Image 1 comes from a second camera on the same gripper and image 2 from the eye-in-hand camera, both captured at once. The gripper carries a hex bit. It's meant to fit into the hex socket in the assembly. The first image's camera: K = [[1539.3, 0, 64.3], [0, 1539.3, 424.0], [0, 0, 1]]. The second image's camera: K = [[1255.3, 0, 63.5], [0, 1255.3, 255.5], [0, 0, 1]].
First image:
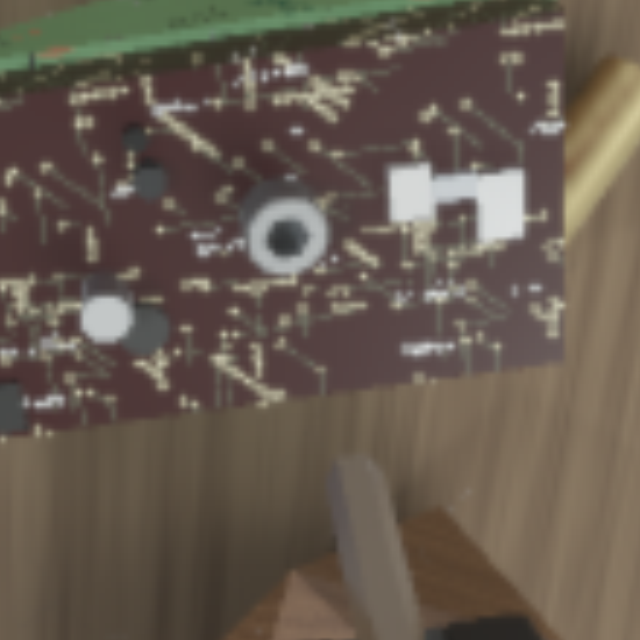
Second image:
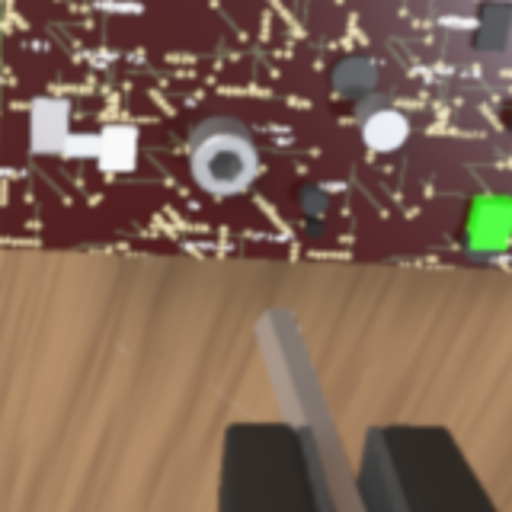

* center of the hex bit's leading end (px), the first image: [353, 474]
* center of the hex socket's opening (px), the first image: [287, 238]
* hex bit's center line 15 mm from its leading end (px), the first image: [373, 560]
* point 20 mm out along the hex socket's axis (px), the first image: [307, 303]
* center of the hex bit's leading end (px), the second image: [276, 325]
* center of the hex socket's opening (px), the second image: [225, 166]
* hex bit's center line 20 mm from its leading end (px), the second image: [308, 419]
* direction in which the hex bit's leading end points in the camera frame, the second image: [-0.04, -0.49, 0.87]
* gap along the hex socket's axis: 54 mm
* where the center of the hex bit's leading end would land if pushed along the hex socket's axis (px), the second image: [228, 148]
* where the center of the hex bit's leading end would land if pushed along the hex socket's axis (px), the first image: [288, 261]

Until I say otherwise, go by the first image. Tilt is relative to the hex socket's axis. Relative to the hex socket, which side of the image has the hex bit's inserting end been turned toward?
Right

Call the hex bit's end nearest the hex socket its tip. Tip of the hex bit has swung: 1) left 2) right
2

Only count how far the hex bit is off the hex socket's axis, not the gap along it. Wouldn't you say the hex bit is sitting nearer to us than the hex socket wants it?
No

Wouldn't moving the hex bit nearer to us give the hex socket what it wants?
Yes
